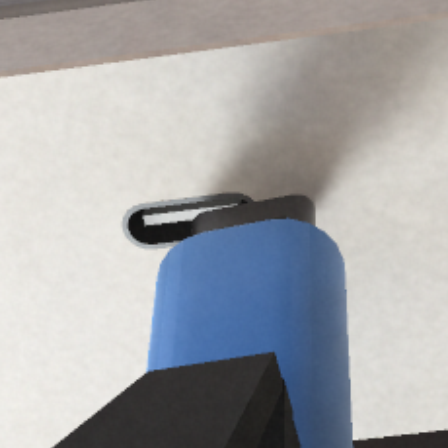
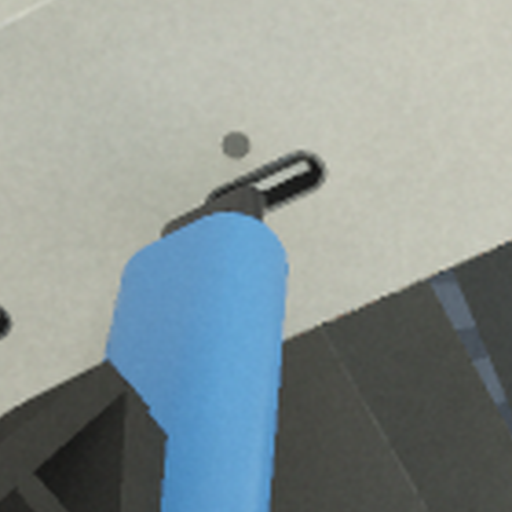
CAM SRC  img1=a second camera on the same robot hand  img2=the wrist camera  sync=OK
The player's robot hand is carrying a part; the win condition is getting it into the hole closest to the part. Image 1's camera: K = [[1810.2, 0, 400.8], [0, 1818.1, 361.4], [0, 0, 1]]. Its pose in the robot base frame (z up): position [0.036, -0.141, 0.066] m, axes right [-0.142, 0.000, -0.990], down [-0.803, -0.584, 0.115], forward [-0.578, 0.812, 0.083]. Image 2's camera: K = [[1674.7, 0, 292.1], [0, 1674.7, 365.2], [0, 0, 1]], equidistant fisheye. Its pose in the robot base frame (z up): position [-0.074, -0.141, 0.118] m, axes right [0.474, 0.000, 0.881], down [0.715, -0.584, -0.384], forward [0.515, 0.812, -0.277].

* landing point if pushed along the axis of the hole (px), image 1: (254, 214)
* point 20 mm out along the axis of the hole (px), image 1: (158, 403)

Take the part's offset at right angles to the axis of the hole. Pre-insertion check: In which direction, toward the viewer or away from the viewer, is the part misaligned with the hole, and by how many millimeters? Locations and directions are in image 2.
Away from the viewer, 2.1 mm

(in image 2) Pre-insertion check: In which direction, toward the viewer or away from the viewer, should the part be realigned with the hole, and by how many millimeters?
Toward the viewer, 2.1 mm
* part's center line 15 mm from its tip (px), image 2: (193, 340)
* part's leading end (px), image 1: (253, 216)
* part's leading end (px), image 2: (213, 215)
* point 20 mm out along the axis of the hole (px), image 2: (261, 353)
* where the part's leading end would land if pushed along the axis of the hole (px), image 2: (213, 213)
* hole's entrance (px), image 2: (265, 189)

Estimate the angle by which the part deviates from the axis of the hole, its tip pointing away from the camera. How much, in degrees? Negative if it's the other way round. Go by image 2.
-2

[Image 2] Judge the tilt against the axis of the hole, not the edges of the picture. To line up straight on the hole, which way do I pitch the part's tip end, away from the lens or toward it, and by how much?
Away from the lens, 2°
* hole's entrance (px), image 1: (191, 220)
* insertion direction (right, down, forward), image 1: [0.00, -0.58, 0.81]
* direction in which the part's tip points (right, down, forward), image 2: [0.04, -0.60, 0.80]

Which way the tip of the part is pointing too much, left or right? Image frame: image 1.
It points too much to the left.

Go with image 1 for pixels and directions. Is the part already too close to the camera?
Yes

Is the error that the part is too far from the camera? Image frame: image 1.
No
